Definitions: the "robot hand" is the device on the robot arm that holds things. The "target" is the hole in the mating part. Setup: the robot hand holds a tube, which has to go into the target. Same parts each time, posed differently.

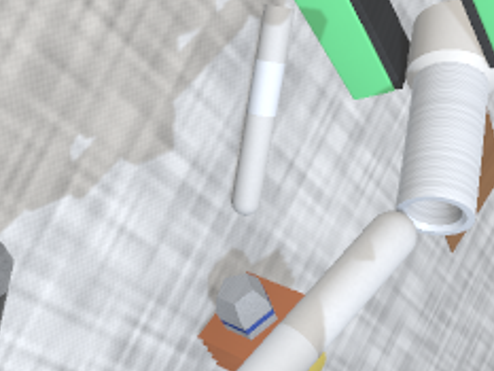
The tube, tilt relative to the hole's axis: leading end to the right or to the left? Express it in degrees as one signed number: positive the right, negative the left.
29.5
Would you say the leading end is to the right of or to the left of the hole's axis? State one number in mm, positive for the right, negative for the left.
-5
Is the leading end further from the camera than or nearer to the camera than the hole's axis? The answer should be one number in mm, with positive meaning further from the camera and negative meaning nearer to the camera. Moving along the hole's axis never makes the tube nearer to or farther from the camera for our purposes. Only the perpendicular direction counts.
1
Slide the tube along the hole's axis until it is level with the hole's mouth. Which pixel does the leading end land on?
[406, 215]

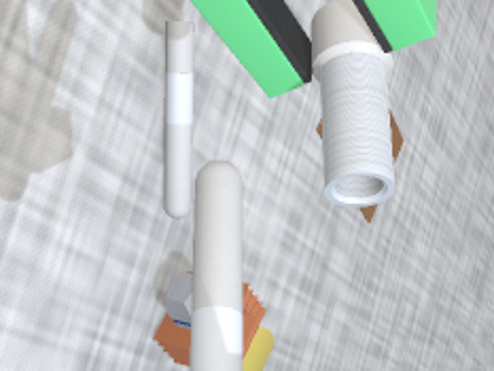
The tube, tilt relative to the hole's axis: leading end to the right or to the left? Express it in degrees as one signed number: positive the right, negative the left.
0.0
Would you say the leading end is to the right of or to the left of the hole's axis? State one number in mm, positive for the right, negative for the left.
-26
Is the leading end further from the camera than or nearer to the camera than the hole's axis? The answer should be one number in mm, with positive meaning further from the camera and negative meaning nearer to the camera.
-15
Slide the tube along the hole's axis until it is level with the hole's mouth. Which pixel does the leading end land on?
[219, 152]
